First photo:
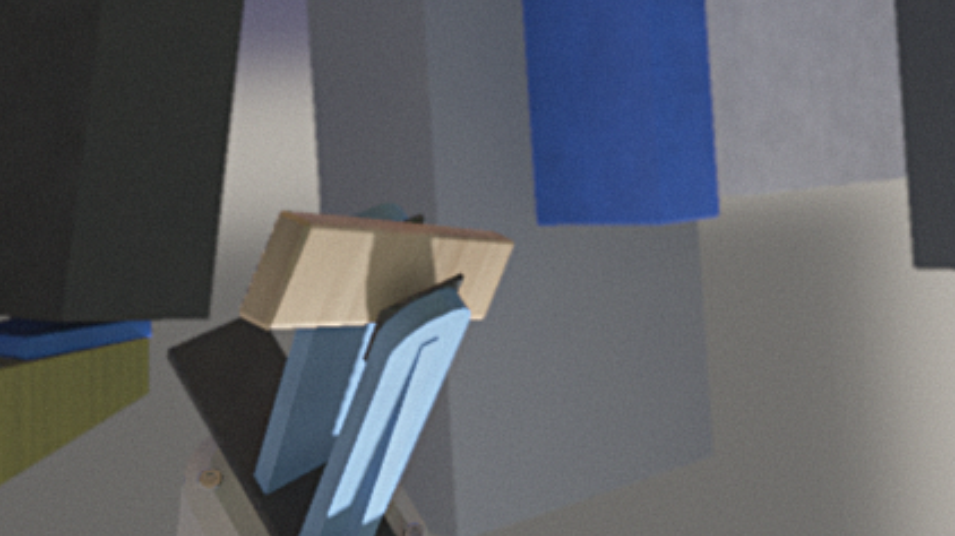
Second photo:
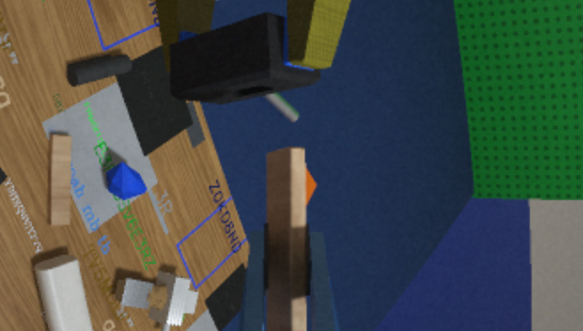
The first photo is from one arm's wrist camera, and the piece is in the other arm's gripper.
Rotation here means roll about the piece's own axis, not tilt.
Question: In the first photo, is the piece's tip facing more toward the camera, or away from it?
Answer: toward
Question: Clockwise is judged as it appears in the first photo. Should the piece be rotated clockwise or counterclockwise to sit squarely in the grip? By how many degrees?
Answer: 29° clockwise
